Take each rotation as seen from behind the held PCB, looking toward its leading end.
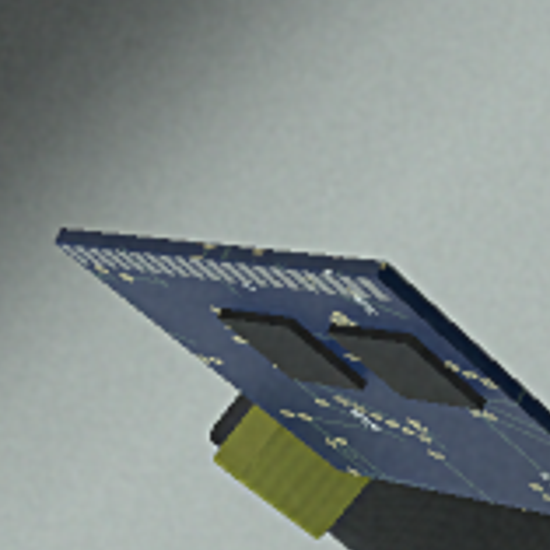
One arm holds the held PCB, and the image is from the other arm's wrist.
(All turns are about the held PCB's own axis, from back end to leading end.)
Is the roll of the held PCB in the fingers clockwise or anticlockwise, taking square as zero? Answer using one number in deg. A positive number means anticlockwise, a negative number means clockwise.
-18
